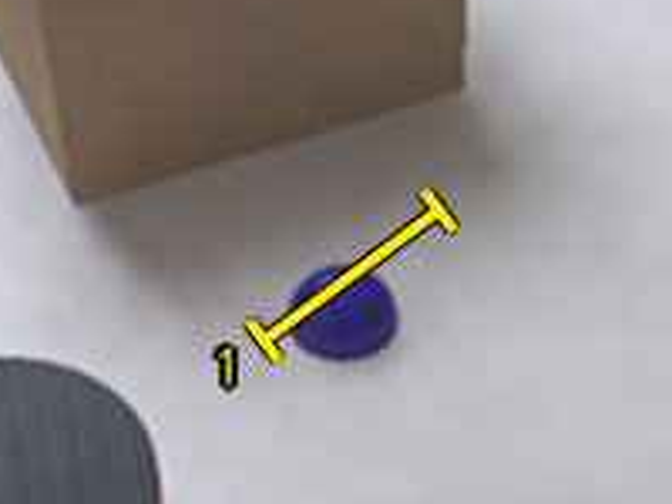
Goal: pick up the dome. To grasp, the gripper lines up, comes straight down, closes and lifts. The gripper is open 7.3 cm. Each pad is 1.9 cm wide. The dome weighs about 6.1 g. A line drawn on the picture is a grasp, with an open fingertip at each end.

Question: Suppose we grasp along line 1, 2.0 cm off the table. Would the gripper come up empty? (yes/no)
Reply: yes
